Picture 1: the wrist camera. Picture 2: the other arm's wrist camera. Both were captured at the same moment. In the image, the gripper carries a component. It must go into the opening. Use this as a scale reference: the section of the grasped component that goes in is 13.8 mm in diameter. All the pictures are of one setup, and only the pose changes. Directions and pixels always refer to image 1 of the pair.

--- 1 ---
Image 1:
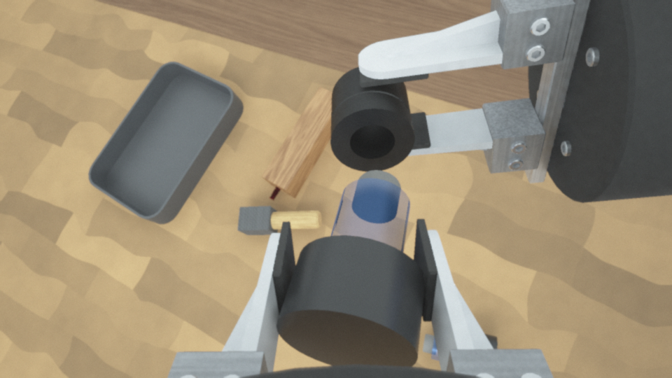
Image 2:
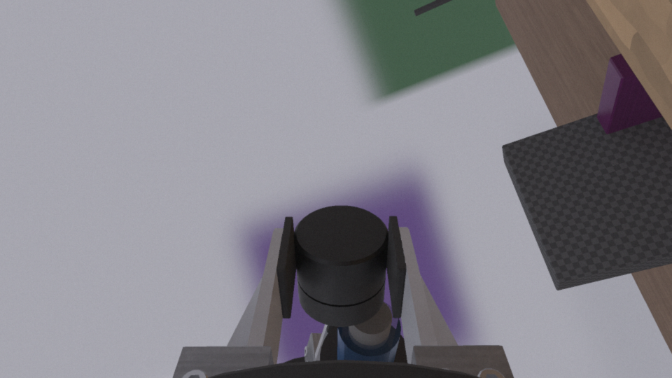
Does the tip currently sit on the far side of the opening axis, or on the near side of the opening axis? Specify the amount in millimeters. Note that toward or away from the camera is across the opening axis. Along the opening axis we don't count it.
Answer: Far side, 9.3 mm

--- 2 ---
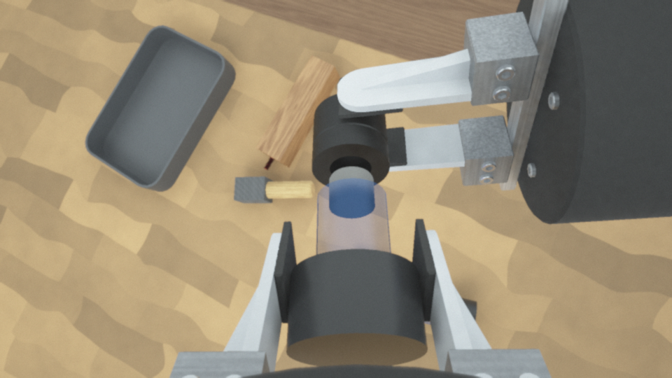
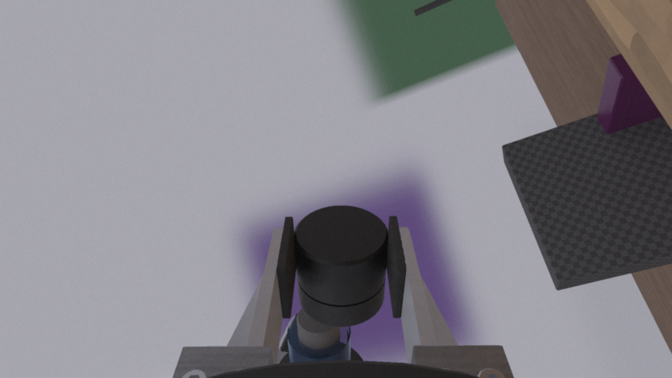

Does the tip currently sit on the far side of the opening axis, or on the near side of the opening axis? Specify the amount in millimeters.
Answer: Near side, 7.5 mm

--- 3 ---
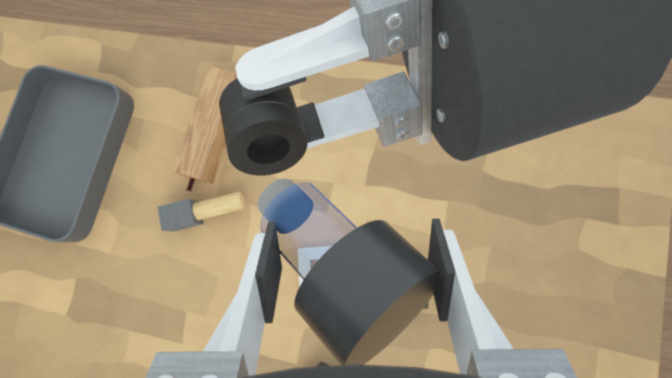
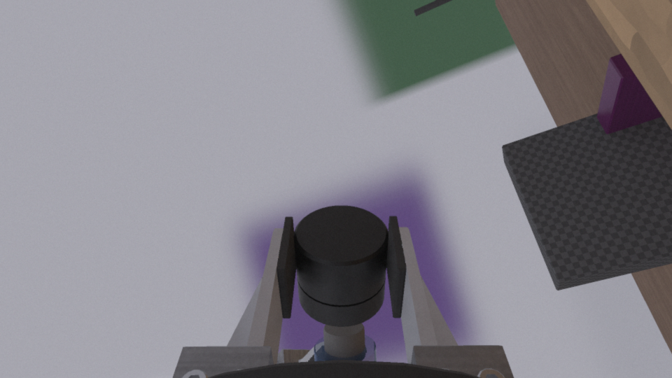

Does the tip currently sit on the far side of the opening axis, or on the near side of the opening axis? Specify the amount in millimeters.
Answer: Far side, 0.9 mm

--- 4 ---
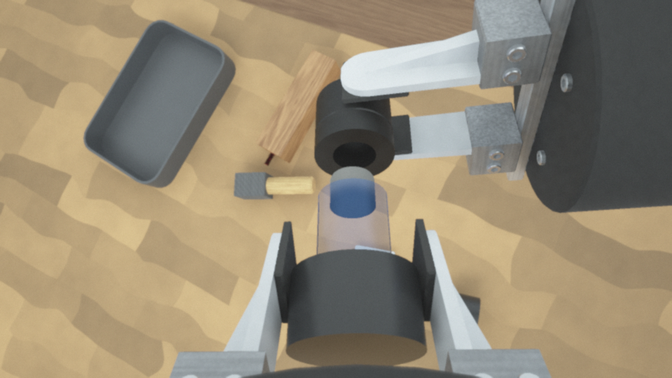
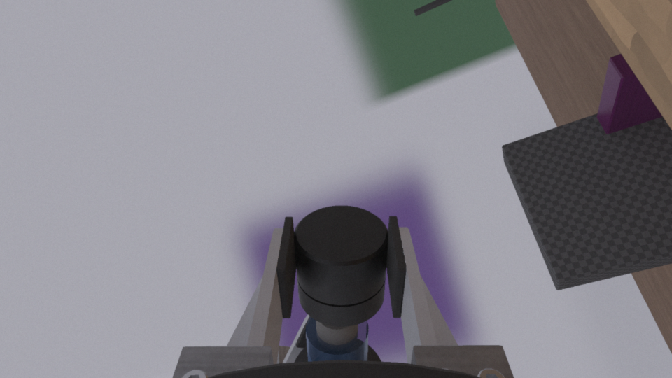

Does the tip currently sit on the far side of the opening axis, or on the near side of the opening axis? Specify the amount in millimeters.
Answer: Near side, 1.4 mm

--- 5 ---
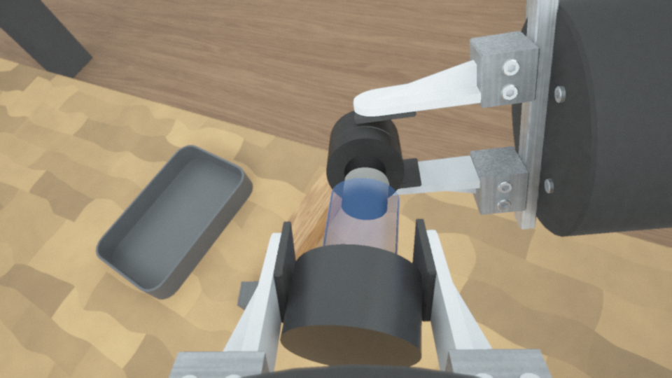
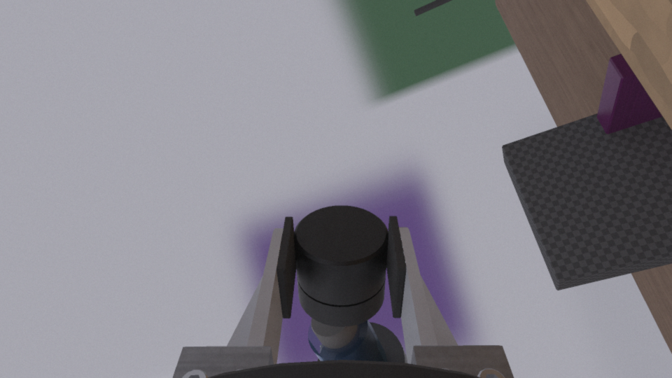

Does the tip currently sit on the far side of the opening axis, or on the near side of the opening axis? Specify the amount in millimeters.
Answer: Near side, 3.7 mm
